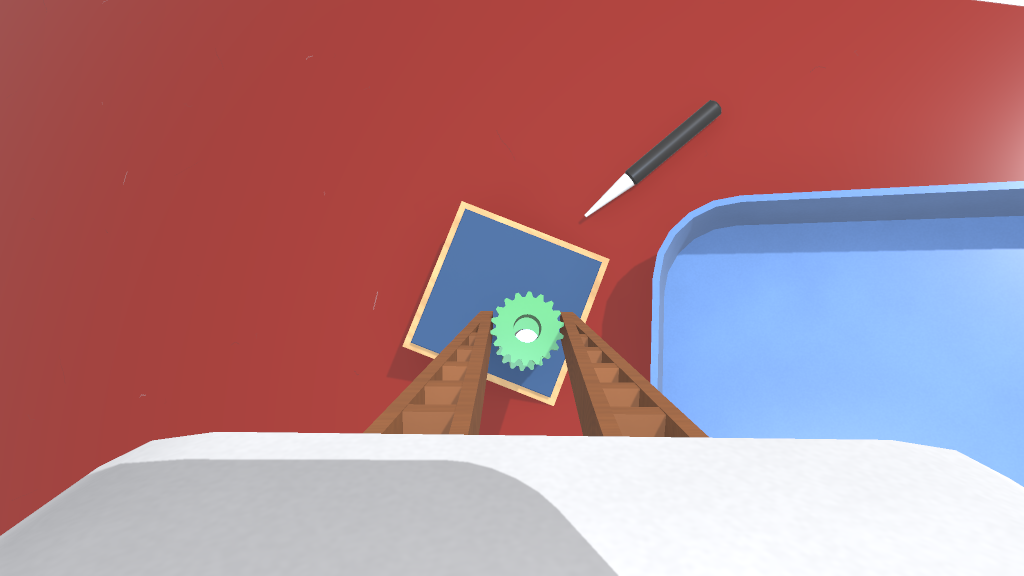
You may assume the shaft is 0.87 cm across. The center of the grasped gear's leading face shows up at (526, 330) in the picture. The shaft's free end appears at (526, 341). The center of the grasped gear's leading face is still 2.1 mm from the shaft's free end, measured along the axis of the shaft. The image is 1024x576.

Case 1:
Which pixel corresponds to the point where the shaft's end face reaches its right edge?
(538, 341)

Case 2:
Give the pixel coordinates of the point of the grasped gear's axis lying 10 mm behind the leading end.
(526, 329)

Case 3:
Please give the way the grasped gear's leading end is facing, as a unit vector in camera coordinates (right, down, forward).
[0.01, 0.11, 0.99]

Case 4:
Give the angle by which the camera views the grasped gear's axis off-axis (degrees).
3

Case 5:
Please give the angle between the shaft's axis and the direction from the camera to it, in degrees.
3

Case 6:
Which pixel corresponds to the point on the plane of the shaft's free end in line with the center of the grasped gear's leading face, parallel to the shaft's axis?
(526, 330)

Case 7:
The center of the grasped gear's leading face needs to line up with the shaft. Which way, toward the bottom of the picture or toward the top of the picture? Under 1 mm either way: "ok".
Down

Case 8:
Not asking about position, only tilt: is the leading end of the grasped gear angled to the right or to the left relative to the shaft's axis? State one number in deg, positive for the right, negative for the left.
2
